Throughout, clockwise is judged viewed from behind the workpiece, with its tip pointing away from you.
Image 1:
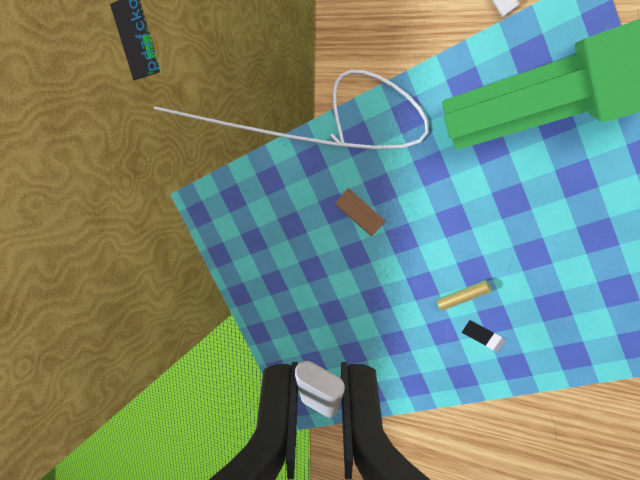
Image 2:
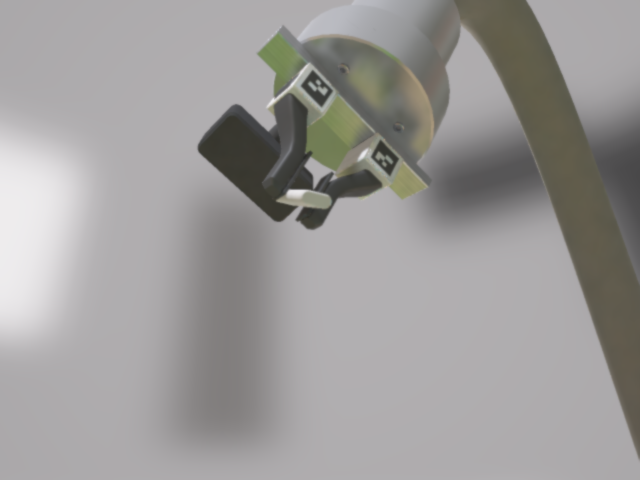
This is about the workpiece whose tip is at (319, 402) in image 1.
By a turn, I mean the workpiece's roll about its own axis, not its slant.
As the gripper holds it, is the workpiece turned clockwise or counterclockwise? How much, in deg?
Clockwise, 29°
